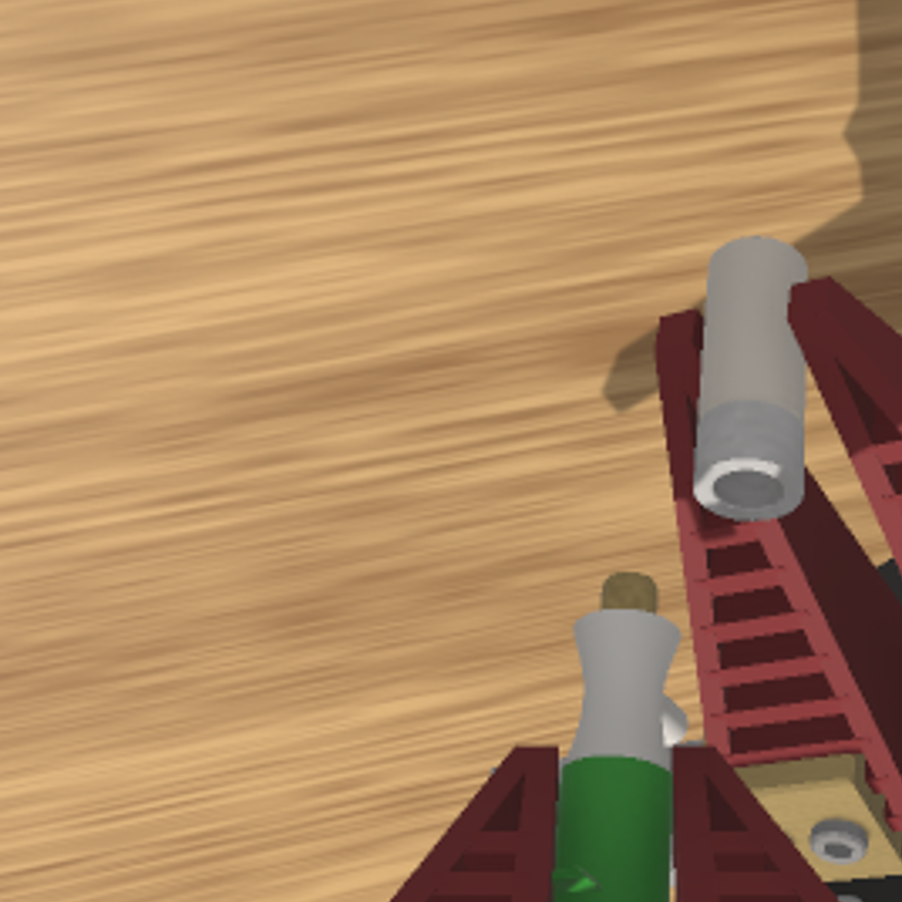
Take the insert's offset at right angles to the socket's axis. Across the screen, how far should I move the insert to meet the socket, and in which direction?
9 mm to the right
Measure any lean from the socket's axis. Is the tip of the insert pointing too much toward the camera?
Yes
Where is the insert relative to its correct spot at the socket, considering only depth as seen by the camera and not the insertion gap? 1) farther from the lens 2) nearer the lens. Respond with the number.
1
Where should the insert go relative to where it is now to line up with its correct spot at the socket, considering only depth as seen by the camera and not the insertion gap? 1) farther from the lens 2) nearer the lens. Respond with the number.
2
